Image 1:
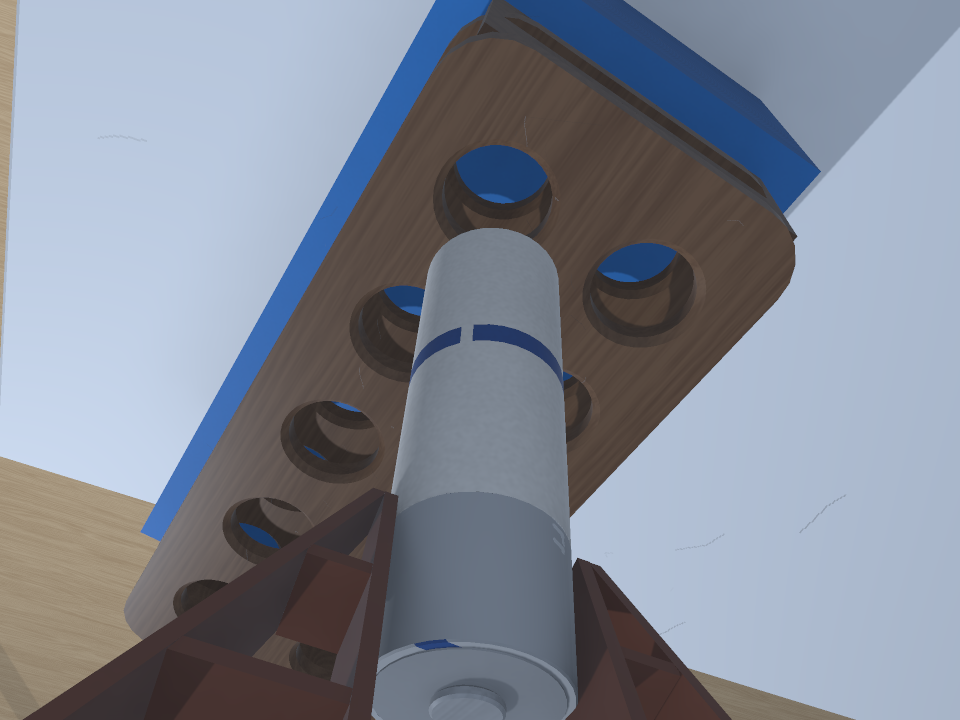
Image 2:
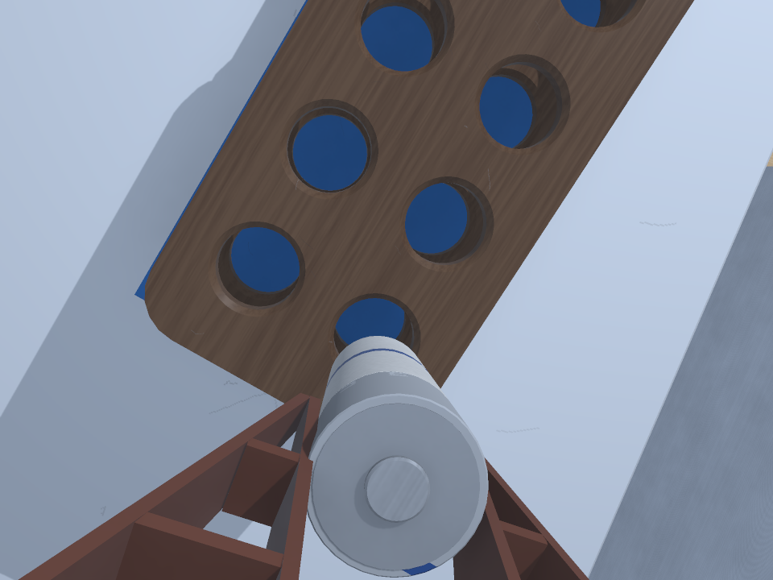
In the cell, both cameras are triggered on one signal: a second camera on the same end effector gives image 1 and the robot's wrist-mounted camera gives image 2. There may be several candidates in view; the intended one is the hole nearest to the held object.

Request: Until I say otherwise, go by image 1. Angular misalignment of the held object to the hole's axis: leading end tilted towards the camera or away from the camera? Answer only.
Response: Towards

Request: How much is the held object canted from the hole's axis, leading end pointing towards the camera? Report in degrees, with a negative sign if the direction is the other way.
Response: 8.2

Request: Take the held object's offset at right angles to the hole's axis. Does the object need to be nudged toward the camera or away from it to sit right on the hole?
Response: Away from it

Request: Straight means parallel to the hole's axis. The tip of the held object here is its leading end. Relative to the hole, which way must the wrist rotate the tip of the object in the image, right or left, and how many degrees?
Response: Right, 2.7 degrees
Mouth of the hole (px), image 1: (496, 202)
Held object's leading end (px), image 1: (492, 283)
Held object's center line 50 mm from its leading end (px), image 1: (477, 534)
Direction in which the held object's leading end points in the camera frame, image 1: [0.05, -0.64, 0.76]
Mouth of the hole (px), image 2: (374, 339)
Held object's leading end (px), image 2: (377, 383)
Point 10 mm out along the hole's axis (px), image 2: (376, 348)
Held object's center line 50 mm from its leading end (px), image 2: (388, 442)
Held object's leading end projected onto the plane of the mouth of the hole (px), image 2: (368, 341)
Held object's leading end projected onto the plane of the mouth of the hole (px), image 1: (504, 200)

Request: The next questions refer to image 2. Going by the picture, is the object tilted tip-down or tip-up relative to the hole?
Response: tip-down

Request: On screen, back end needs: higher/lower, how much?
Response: Lower, 8.5°

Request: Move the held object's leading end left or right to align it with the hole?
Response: Right

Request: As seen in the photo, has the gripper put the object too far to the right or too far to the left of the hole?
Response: It has put it too far to the left.

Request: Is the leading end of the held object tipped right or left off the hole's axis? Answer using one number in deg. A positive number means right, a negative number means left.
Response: 1.6

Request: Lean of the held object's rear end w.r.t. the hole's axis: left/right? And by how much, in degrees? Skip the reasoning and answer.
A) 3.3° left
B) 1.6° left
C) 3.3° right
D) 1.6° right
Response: B
